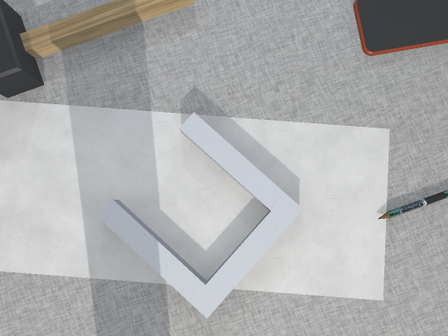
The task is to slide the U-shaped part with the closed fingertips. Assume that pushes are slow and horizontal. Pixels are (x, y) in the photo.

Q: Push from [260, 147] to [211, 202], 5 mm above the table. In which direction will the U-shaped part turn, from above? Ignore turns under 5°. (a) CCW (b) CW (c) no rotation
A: a
